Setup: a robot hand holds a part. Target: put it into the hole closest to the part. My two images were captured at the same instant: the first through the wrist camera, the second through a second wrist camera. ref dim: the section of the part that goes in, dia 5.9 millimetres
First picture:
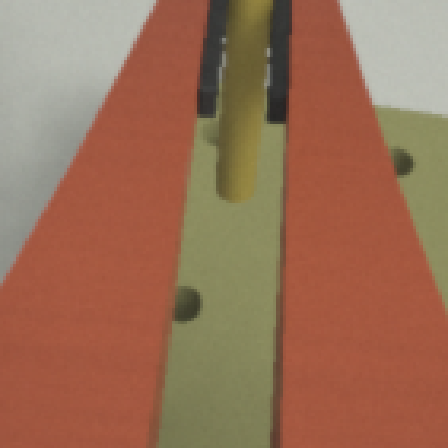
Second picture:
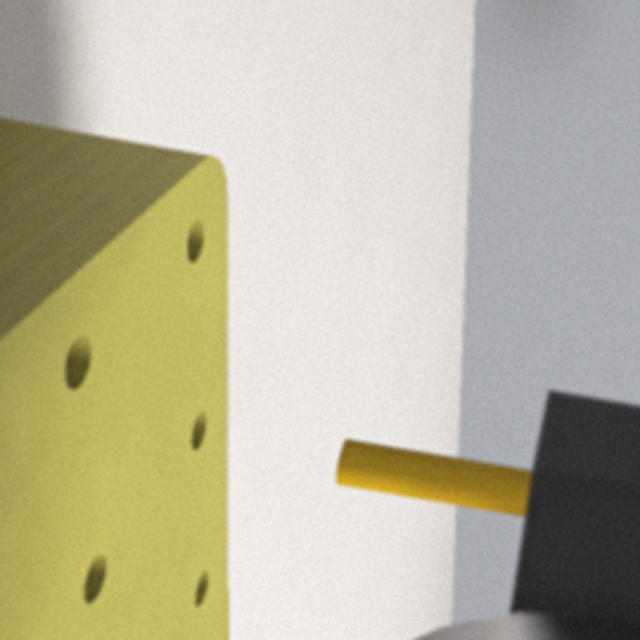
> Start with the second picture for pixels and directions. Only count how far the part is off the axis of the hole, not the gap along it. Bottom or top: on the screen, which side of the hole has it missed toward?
bottom
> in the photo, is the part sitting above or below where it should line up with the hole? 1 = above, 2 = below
2
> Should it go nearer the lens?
Yes
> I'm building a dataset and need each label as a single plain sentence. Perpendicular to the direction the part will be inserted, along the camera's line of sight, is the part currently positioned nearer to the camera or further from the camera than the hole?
It is positioned further from the camera.
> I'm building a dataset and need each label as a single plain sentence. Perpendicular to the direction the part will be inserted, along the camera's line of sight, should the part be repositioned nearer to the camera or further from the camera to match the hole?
It should be repositioned nearer to the camera.
